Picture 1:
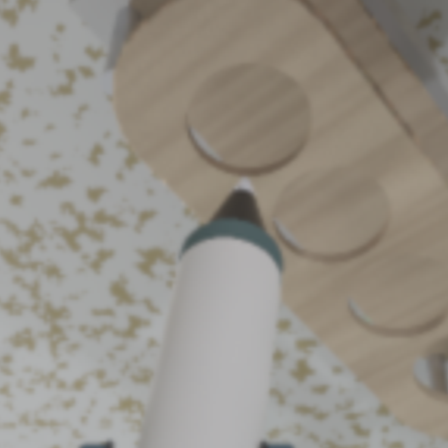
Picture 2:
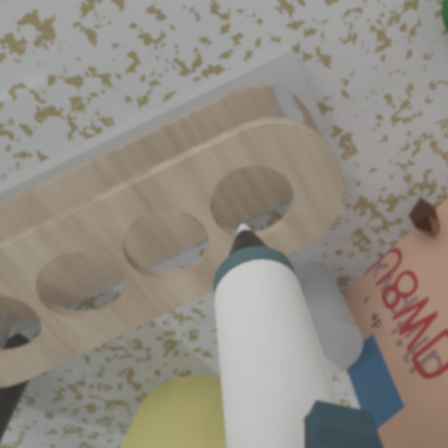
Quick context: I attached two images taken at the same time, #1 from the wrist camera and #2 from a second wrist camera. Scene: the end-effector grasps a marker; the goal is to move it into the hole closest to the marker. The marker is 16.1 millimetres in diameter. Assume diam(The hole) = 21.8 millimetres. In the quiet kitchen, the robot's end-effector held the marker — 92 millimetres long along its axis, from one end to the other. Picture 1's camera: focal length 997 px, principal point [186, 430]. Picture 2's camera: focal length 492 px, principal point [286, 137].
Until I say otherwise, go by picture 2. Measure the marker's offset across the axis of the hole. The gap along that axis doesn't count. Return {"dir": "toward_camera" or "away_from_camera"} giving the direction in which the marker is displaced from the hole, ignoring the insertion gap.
{"dir": "toward_camera"}

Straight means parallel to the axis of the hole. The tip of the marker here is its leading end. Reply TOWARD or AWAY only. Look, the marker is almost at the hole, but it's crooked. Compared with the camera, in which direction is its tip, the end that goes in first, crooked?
AWAY

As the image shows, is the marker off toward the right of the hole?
No

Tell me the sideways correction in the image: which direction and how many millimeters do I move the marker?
Right, 3.5 mm
